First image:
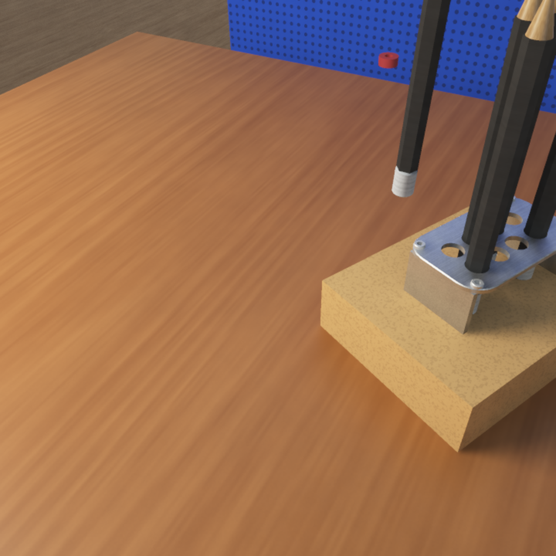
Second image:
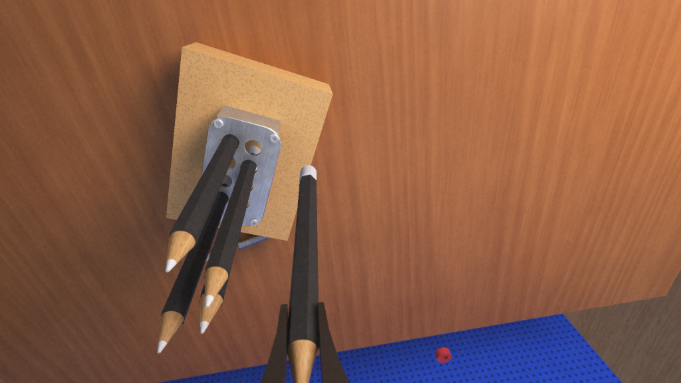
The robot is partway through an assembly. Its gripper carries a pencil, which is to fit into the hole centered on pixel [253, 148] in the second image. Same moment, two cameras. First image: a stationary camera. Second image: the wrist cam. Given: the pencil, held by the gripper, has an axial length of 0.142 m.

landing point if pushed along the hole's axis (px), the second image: [307, 164]
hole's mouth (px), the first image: [453, 250]
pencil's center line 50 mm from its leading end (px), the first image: [419, 95]
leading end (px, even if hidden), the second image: [308, 172]
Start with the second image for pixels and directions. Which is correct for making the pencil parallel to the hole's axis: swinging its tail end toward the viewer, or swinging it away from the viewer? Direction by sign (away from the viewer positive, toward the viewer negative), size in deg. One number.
1
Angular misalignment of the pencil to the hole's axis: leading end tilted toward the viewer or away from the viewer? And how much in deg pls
away, 1°
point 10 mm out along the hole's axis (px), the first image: [457, 232]
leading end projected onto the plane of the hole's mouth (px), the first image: [399, 212]
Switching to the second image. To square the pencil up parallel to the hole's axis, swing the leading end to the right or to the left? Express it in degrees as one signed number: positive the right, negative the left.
-3
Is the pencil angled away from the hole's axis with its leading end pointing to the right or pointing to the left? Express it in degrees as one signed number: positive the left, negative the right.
-3
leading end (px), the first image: [402, 192]
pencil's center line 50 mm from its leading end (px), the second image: [306, 213]
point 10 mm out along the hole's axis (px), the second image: [251, 154]
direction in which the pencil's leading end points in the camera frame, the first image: [0.00, 0.72, 0.69]
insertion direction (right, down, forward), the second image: [-0.11, -0.50, 0.86]
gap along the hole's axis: 12.0 mm
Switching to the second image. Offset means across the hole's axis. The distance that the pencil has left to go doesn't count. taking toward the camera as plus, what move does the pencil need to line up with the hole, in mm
+6.2 mm
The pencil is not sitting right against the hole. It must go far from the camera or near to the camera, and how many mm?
Near to the camera, by 6.2 mm.
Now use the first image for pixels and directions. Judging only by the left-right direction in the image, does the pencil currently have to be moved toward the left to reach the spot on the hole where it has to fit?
No
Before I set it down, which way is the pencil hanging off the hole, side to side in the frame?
Left
